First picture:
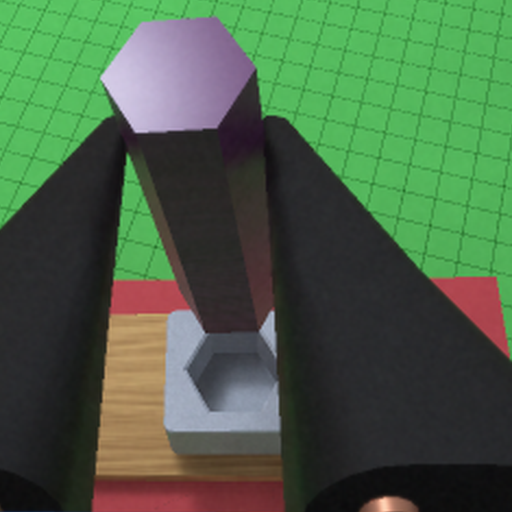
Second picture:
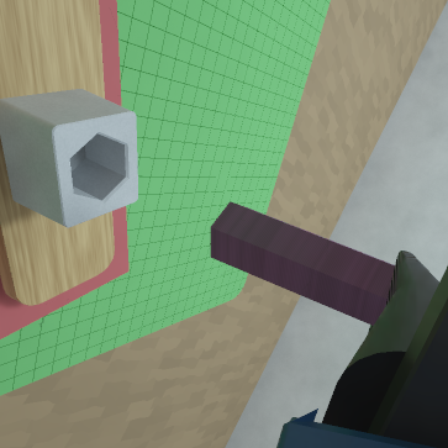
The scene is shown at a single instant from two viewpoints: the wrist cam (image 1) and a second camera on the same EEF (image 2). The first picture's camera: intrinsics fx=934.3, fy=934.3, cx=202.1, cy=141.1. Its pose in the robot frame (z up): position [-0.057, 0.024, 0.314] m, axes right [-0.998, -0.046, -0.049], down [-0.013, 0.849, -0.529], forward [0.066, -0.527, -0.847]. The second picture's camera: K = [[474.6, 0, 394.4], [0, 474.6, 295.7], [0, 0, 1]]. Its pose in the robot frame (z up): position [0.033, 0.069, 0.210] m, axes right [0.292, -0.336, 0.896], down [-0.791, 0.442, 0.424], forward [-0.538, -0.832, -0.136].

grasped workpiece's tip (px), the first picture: [231, 289]
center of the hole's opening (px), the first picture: [234, 369]
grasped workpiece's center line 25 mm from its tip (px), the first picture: [218, 237]
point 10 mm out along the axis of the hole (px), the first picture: [233, 356]
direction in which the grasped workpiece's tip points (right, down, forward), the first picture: [0.12, 0.52, 0.85]
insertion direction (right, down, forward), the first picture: [0.05, 0.53, 0.85]
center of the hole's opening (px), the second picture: [101, 169]
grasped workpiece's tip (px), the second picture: [229, 231]
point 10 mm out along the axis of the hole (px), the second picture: [125, 180]
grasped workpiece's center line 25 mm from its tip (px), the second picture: [295, 258]
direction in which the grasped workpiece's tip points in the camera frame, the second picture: [-0.91, -0.37, 0.18]
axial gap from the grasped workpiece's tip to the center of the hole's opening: 52.2 mm
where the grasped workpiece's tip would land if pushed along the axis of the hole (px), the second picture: [101, 170]
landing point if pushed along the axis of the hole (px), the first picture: [236, 369]
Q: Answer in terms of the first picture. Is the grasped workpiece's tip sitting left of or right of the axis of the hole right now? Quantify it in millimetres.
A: 0.4 mm right
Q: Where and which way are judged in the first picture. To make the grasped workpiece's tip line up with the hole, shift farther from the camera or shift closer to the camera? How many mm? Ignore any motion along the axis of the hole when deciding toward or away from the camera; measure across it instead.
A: 0.1 mm farther
